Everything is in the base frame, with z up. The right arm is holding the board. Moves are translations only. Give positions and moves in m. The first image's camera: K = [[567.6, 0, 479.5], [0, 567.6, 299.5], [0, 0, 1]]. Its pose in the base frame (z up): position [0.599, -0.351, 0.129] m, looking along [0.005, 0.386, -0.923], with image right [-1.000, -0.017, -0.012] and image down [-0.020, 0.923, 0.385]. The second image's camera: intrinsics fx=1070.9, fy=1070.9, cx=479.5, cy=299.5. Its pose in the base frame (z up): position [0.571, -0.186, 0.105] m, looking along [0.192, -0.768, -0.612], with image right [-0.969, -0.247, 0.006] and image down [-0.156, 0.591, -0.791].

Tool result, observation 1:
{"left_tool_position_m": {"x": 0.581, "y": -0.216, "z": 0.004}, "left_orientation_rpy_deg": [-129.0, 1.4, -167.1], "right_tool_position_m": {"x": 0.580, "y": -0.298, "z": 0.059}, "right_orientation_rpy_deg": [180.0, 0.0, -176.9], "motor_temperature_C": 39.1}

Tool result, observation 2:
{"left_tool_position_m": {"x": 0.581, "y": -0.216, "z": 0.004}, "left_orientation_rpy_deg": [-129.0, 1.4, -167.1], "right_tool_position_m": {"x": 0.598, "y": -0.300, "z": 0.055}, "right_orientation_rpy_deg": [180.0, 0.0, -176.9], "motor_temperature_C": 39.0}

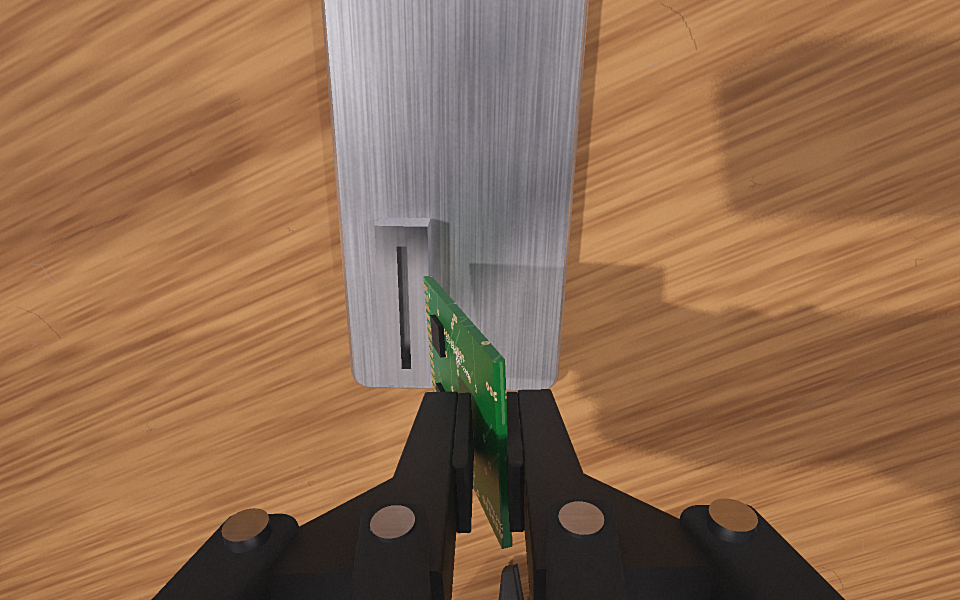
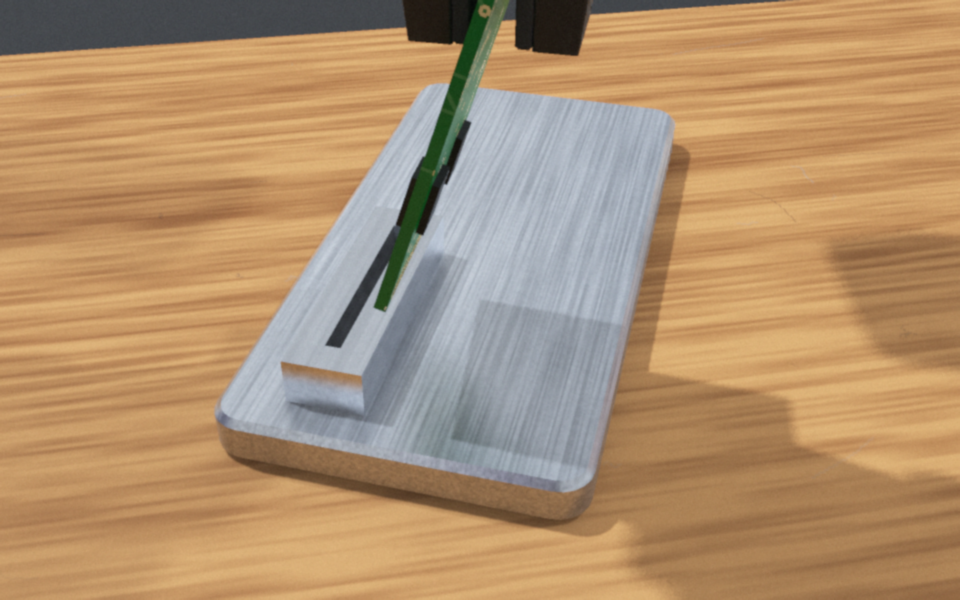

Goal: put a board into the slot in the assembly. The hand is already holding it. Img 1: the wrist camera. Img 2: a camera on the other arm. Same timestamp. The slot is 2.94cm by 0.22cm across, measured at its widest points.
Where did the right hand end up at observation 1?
{"x": 0.580, "y": -0.298, "z": 0.059}
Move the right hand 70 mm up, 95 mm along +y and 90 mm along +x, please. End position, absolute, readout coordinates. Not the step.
{"x": 0.688, "y": -0.205, "z": 0.125}
